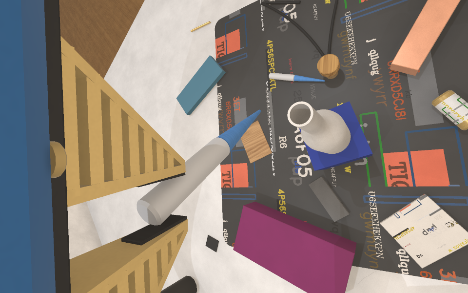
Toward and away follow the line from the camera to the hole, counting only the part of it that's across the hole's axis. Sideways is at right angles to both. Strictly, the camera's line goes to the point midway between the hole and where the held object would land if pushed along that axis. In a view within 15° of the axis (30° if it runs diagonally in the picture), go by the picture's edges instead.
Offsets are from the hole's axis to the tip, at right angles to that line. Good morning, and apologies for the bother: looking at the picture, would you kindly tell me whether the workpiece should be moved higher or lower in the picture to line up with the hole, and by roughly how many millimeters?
Higher, by 11.2 mm
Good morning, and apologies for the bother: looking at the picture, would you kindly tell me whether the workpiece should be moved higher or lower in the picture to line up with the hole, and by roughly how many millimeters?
Higher, by 11.2 mm
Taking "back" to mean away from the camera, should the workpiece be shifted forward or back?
forward
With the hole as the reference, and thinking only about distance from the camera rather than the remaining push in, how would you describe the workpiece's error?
Further from the camera than the target
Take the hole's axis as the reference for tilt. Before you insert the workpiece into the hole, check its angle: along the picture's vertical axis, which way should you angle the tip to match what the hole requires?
Down
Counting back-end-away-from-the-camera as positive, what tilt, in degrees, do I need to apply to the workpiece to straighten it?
18 degrees
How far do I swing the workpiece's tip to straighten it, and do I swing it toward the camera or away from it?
18°, toward the camera
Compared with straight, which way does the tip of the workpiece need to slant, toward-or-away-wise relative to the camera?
Toward the camera
